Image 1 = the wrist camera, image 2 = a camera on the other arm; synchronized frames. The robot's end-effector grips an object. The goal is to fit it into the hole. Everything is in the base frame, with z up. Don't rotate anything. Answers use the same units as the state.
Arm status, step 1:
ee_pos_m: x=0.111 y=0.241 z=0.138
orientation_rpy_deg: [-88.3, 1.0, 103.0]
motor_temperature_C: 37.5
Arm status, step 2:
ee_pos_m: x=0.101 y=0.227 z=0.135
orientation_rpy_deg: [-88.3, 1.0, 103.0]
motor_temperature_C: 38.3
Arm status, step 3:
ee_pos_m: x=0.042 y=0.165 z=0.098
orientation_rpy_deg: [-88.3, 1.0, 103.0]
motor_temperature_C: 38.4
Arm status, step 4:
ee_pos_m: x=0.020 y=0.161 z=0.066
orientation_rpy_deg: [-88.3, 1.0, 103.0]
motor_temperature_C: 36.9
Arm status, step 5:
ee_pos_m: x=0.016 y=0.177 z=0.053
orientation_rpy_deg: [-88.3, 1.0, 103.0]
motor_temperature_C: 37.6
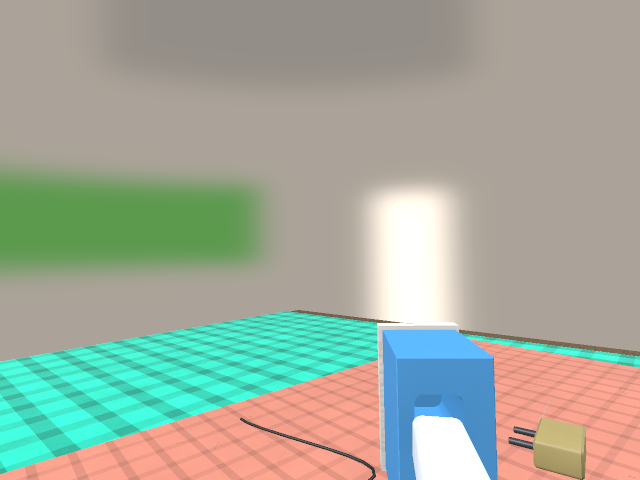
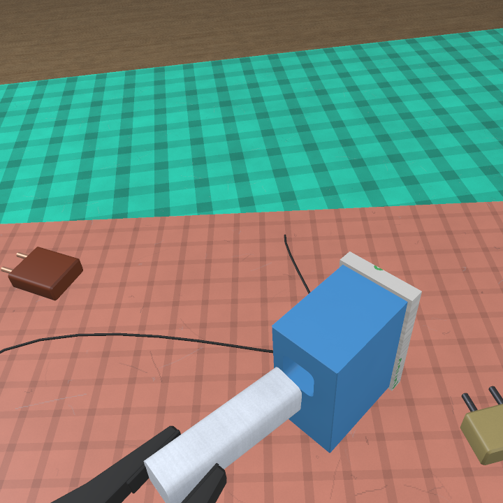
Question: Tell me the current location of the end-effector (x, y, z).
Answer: x=0.016 y=0.177 z=0.053
